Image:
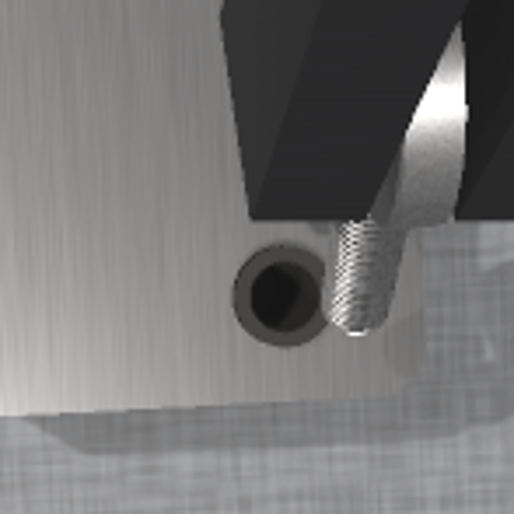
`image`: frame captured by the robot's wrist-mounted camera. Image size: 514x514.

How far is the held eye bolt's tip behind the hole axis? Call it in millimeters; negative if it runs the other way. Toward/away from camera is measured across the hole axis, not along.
4
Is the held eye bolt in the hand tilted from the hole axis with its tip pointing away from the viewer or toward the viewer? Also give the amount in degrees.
19.1° away
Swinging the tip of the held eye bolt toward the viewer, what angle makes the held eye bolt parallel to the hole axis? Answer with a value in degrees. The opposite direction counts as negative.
19.1
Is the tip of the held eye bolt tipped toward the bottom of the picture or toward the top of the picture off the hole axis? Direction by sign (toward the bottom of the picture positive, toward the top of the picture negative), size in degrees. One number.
28.2
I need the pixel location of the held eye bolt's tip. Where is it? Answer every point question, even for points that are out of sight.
(354,306)
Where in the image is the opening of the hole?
(285,296)
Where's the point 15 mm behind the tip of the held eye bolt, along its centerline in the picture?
(366,241)
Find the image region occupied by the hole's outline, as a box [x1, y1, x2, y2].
[251, 262, 319, 330]
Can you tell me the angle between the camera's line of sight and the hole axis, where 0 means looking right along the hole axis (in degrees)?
14.6
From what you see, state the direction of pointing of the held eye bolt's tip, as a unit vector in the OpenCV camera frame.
[0.18, 0.51, 0.84]
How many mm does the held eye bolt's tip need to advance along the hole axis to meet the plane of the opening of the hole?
Unclear when looking along the axis: probably 6 to 23 mm. A side view would settle it.
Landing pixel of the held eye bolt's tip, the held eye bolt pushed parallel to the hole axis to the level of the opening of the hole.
(312,297)
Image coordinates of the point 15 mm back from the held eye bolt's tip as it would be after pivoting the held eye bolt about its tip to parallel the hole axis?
(399,316)
